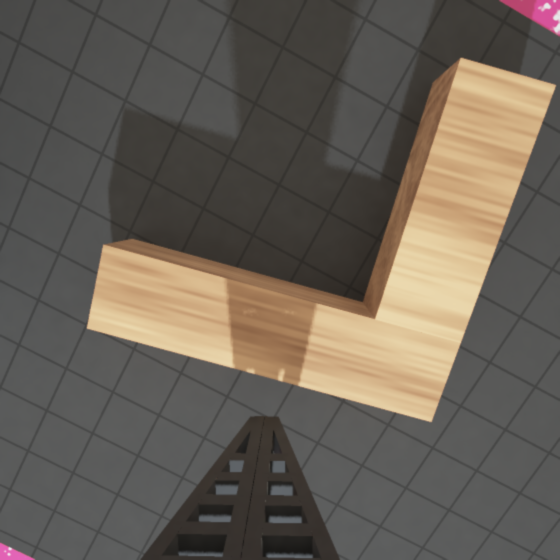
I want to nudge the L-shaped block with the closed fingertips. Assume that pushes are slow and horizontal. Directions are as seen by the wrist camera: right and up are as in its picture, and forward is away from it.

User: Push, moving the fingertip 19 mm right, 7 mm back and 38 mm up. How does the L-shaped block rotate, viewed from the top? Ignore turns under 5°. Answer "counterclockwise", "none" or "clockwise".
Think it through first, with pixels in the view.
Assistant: The push goes from (264, 424) to (322, 315).
In the view, it goes mostly up.
The center of mass is at (340, 279).
The push's line passes through the center of mass.
Pushing up, through the center of mass, slides it with almost no turn.
Answer: none
